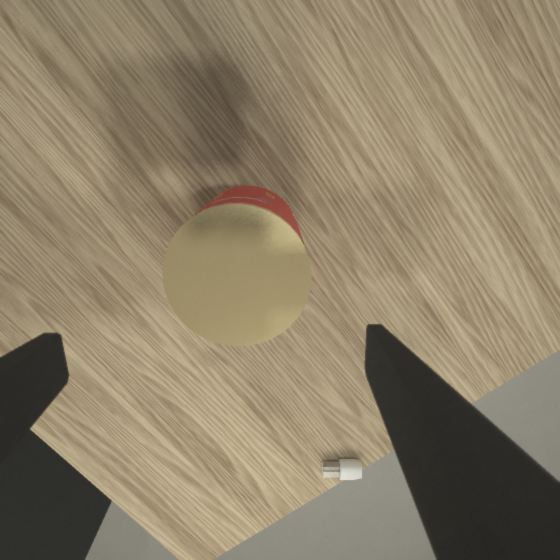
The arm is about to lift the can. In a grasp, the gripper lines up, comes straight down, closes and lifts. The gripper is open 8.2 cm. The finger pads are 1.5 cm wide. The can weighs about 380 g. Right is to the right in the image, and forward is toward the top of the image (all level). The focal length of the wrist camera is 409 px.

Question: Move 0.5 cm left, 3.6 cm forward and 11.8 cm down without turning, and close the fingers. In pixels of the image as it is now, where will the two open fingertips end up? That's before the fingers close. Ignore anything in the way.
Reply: (154, 185) and (312, 181)

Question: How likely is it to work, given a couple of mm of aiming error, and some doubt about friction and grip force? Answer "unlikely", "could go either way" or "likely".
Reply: unlikely
